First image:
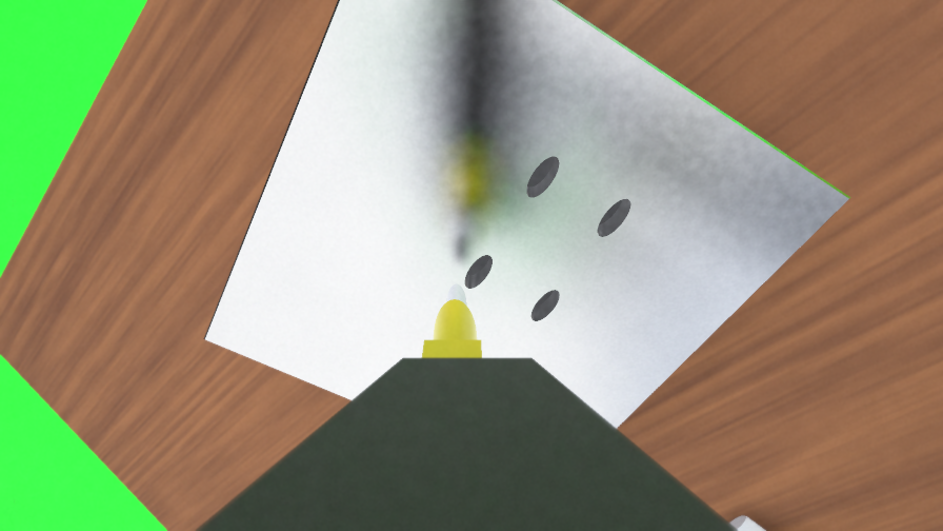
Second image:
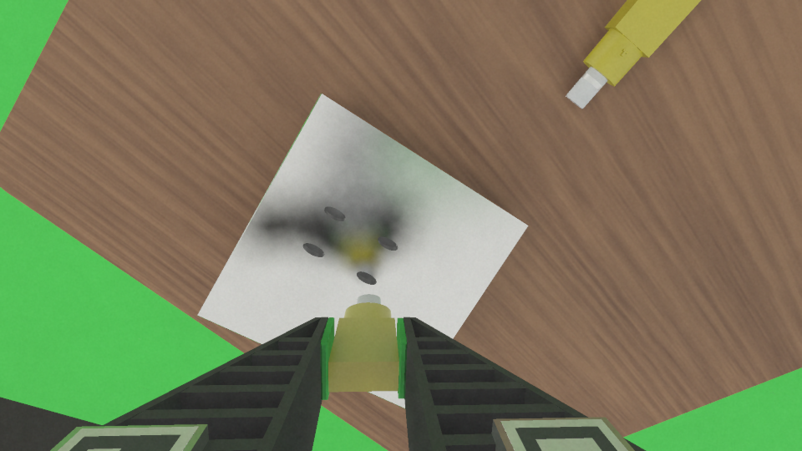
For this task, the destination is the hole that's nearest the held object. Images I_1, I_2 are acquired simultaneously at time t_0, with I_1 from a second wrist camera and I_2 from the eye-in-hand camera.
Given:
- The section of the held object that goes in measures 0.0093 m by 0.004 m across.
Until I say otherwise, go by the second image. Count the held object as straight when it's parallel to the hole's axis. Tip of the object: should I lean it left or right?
Left.

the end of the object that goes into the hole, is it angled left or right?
right

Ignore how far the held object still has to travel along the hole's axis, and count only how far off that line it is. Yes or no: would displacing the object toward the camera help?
Yes

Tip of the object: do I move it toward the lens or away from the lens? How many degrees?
Toward the lens, 2°

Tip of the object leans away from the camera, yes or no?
Yes

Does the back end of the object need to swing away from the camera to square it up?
Yes

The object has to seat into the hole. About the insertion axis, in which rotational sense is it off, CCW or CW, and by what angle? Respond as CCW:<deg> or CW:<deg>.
CCW:30

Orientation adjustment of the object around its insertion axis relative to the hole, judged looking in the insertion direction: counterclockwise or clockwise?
clockwise
